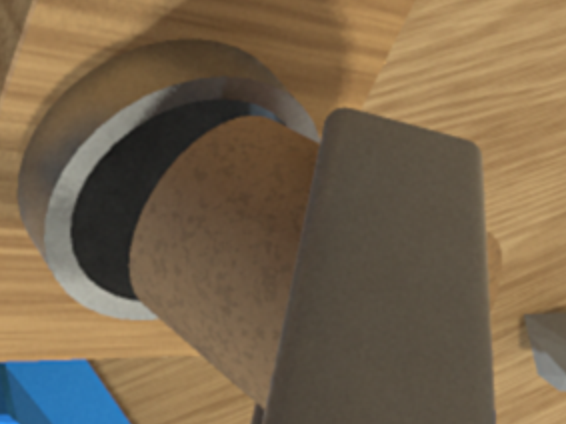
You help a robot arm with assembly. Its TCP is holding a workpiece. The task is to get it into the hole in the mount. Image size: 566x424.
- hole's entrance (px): [192, 205]
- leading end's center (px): [217, 218]
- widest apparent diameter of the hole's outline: 251 px
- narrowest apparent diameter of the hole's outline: 178 px
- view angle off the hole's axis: 46°
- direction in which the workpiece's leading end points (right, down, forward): [-0.79, -0.52, 0.32]
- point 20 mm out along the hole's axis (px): [259, 295]
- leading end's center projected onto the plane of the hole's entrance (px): [201, 196]
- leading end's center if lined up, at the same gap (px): [208, 227]
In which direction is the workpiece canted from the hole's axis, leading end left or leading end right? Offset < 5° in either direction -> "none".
left
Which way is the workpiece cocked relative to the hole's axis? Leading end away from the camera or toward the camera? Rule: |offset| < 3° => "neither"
toward
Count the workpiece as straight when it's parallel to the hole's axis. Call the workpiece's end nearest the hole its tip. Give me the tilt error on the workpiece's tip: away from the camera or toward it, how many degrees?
Toward the camera, 9°
